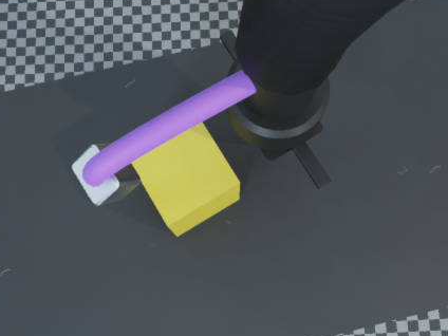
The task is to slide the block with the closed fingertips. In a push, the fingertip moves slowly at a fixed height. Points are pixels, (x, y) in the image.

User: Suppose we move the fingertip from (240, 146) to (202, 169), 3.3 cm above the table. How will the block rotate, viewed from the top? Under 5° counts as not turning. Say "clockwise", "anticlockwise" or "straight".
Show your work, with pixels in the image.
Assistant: In the image, it goes mostly left.
The center of mass is at (186, 179).
The push's line passes through the center of mass.
Pushing left, through the center of mass, slides it with almost no turn.
Answer: straight
